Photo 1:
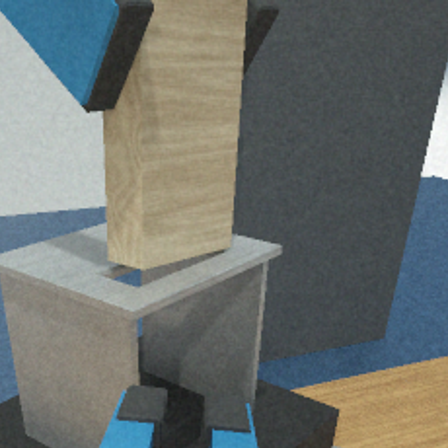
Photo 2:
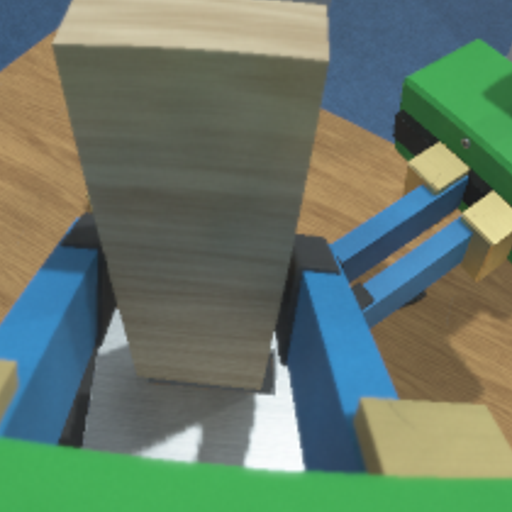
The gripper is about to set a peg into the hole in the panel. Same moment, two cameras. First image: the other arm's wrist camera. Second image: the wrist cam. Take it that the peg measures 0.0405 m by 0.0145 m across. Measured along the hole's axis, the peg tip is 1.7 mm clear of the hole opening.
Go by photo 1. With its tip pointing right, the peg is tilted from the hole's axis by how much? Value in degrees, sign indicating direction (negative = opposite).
-1

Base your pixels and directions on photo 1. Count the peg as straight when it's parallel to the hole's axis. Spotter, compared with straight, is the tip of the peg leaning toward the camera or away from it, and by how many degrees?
Toward the camera, 4°

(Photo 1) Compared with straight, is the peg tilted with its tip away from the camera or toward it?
It's tilted with its tip toward the camera.

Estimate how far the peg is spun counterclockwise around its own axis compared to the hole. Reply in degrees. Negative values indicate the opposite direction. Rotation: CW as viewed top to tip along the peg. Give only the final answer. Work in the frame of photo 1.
-2

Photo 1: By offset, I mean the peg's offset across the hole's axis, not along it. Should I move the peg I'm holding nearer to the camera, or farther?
I should move it nearer.

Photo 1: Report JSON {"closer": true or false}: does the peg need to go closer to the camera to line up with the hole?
{"closer": true}
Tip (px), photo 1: (172, 253)
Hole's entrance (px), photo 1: (164, 261)
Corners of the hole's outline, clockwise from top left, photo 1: (99, 273), (187, 241), (223, 251), (137, 285)
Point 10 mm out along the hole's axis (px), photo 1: (164, 228)
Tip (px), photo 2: (201, 363)
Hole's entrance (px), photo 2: (212, 366)
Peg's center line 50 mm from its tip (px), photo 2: (199, 287)
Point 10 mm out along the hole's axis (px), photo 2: (214, 353)
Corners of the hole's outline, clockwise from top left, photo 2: (152, 340), (273, 351), (272, 392), (147, 381)
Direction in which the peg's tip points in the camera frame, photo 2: [0.02, 0.49, 0.87]
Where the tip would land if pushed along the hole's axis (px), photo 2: (201, 365)
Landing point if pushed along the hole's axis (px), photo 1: (172, 259)

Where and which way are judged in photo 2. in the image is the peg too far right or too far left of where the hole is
too far left

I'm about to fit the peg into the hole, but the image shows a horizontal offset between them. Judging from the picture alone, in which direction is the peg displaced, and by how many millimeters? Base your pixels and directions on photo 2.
Left, 3.6 mm.
